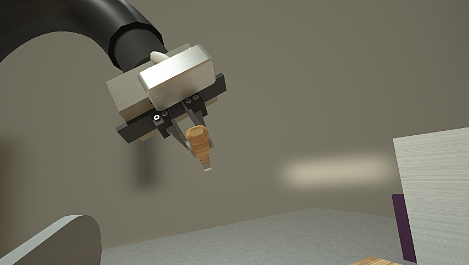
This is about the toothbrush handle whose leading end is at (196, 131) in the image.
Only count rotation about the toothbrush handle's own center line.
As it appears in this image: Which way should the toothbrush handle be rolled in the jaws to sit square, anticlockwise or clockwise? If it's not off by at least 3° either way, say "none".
anticlockwise

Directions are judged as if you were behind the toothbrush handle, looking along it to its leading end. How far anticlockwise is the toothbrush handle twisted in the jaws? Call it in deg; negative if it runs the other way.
13

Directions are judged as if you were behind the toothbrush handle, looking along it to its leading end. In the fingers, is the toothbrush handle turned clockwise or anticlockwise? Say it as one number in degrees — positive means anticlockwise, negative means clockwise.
13

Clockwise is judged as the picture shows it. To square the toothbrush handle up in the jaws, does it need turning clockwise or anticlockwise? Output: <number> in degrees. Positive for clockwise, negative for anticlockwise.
-13
